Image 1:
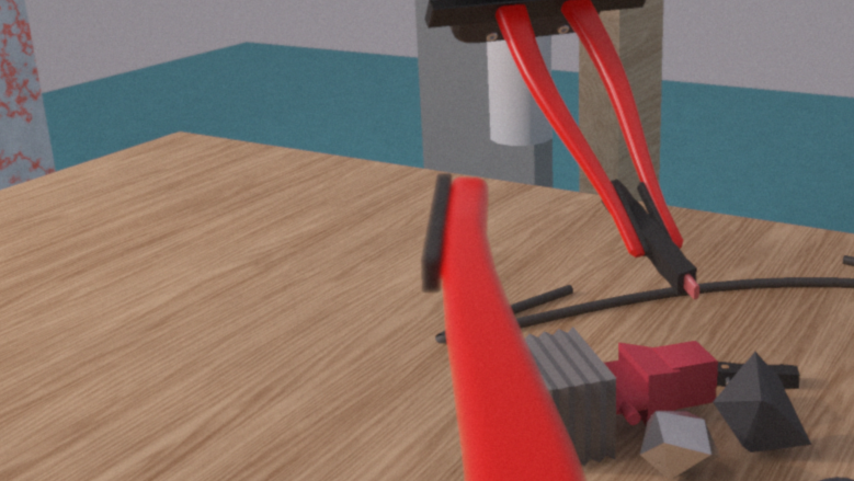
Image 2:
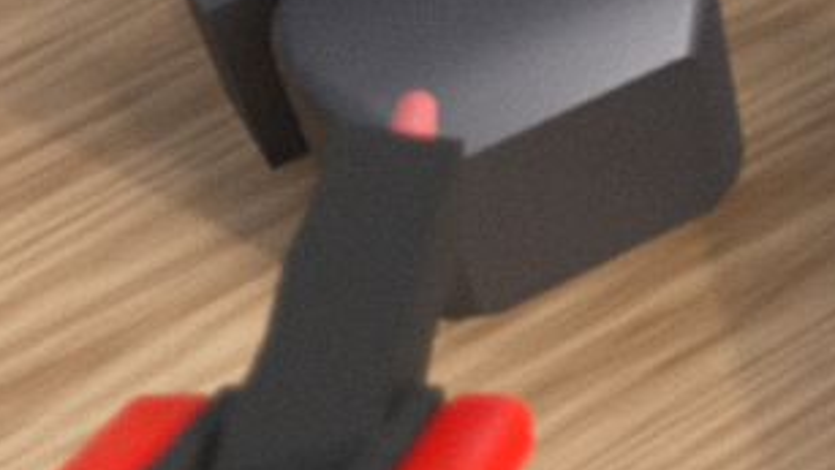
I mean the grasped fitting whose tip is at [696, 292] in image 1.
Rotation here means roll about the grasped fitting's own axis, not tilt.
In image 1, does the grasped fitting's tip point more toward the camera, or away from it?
Toward
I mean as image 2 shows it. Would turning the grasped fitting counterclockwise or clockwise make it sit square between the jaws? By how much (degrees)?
Counterclockwise, 10°
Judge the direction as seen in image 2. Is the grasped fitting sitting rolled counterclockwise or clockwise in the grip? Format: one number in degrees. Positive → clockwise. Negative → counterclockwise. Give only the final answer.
10
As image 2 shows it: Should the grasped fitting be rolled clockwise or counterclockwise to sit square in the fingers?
Counterclockwise
